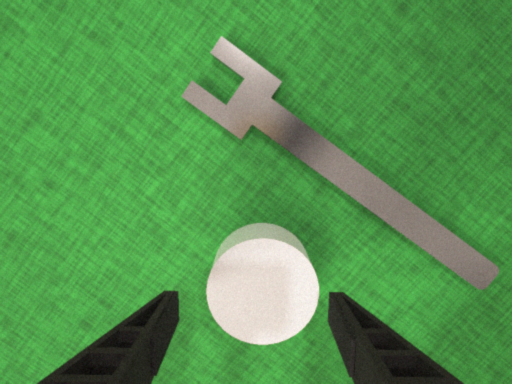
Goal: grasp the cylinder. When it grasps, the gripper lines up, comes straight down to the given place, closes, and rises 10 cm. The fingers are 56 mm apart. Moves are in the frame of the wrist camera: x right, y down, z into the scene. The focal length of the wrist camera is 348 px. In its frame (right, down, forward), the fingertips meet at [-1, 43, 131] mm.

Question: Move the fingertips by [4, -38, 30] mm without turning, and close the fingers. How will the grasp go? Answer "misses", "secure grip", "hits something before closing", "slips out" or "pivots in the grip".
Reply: misses
